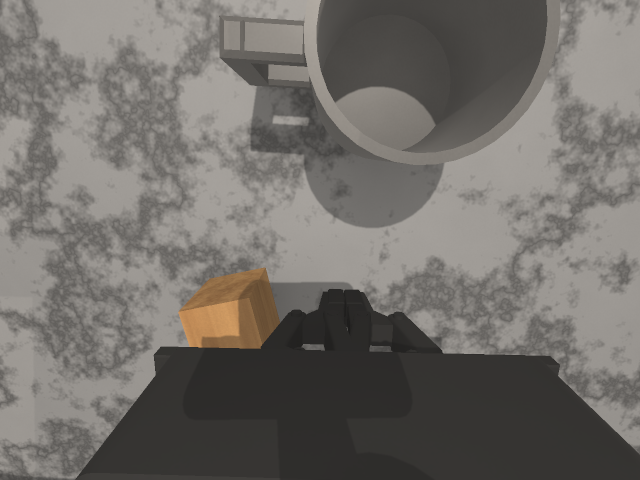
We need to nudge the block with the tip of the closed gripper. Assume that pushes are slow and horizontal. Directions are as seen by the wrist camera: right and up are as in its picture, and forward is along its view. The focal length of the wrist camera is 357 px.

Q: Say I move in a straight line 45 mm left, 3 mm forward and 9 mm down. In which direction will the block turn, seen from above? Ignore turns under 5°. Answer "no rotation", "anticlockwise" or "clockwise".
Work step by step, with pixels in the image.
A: The push goes from (343, 300) to (255, 318).
In the image, it goes mostly left.
The center of mass is at (236, 320).
The push's line passes through the center of mass.
Pushing left, through the center of mass, slides it with almost no turn.
Answer: no rotation
